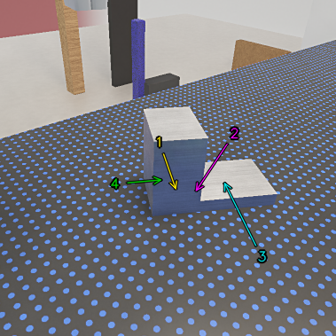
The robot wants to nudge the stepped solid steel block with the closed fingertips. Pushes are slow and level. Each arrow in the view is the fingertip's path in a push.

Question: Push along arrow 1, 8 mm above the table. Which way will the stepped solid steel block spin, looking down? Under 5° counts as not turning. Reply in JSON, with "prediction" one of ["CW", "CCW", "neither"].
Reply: {"prediction": "CCW"}
